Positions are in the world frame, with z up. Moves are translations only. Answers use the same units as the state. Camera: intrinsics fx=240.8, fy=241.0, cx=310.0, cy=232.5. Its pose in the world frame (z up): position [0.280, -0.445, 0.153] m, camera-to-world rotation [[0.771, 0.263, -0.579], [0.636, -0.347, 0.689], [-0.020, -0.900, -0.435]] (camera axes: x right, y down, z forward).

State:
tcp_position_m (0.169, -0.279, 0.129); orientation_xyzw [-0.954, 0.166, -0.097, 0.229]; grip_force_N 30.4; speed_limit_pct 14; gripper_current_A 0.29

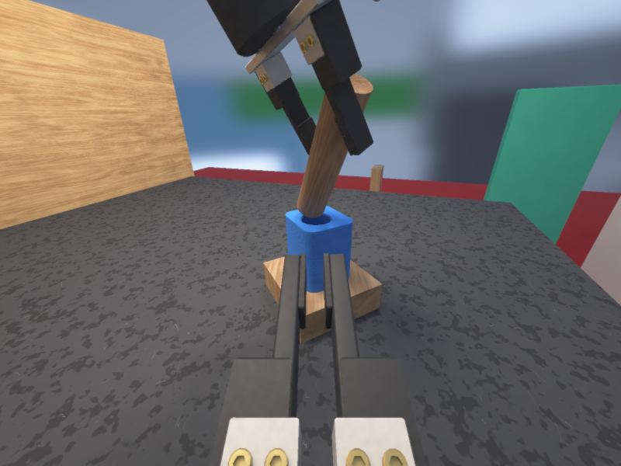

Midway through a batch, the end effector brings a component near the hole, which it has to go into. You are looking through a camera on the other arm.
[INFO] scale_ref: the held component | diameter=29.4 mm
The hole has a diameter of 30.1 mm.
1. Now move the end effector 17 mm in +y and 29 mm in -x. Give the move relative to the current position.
(-0.029, 0.017, 0.000)
